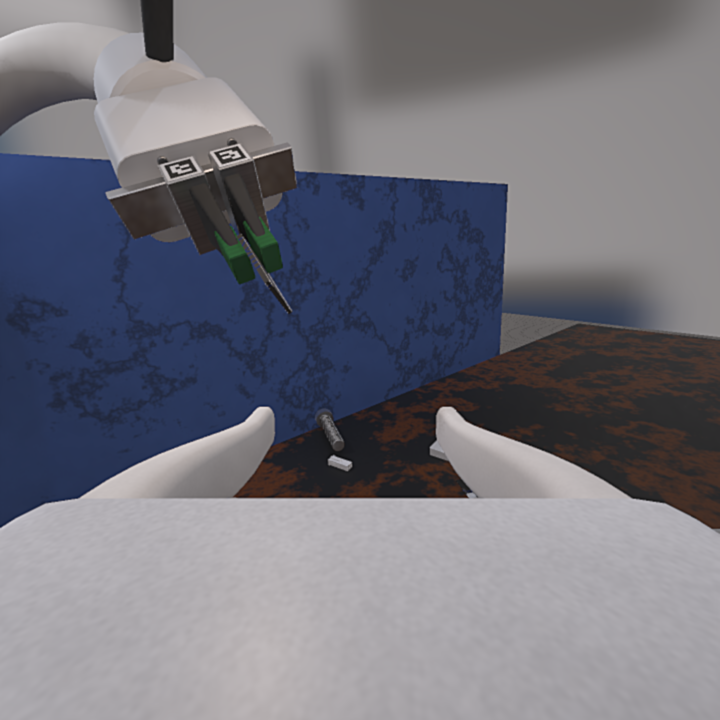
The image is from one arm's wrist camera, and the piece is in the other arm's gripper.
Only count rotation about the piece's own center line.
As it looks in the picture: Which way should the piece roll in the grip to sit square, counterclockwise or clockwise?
Clockwise
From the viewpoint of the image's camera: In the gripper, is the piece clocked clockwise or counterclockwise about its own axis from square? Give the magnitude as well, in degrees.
15.6 degrees counterclockwise
